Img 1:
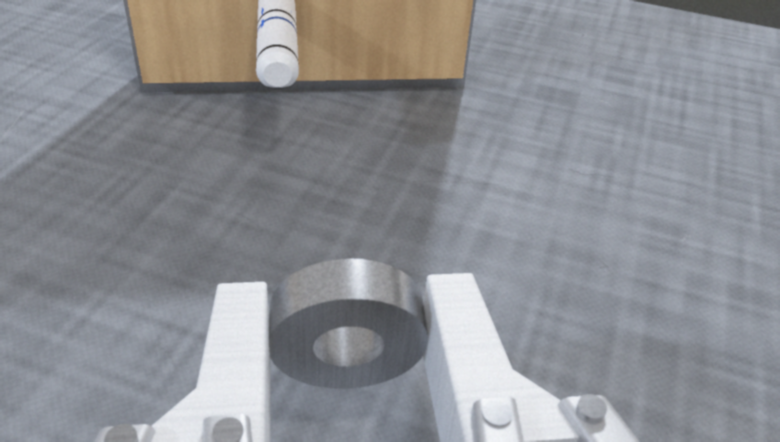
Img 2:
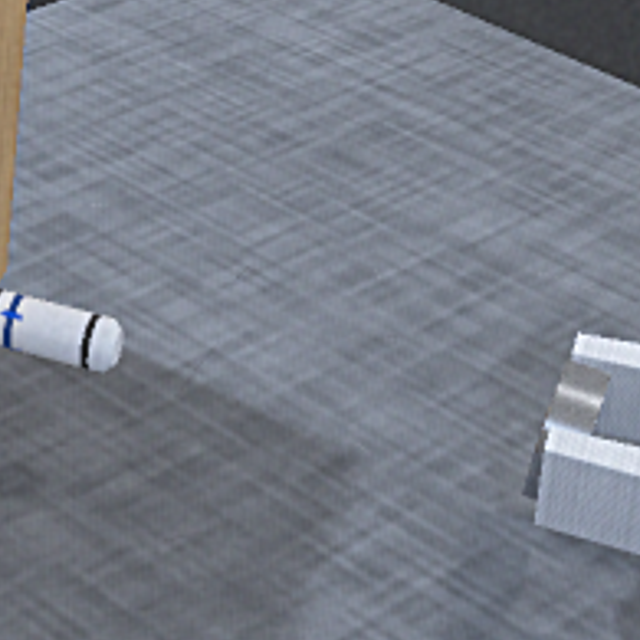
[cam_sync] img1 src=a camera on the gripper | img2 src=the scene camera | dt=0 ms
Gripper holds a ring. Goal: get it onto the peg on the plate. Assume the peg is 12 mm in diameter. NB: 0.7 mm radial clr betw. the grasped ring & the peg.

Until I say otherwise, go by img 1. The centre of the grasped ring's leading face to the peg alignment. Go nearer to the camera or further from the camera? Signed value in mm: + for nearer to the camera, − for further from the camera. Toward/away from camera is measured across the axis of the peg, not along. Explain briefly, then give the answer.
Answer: Img 1: leading end at (346, 307), peg at (277, 74)
Img 2: leading end at (544, 426), peg at (117, 348)
Let g be the gap along the axis, d the offset away from img 1's camera, and s the offset to the right in img 1
s ≈ 12.9 mm
In img 1 it looks 44.8 mm out along the axis: 0.5 g + 0.86 d - 0.05 s = 44.8
In img 2 it looks 89.4 mm out along the axis: 0.98 g + 0.12 d + 0.17 s = 89.4
Solving: g = 88.8 mm, d = 1.2 mm
So: 1.2
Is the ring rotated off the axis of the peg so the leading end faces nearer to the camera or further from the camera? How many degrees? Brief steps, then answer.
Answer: If it were straight, the ring would be seen about 48° from end-on
It's seen about 54° from end-on
Its back end leans 54 - 48 = 6° further from the camera, so its leading end points nearer to the camera
So: Nearer, 6 degrees
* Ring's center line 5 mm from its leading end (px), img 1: (347, 328)
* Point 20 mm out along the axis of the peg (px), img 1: (278, 113)
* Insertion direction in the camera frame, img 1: [-0.12, -0.65, 0.75]
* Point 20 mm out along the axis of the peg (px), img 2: (207, 371)
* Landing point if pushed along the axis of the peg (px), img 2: (134, 322)
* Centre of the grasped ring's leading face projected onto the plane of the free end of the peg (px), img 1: (323, 76)
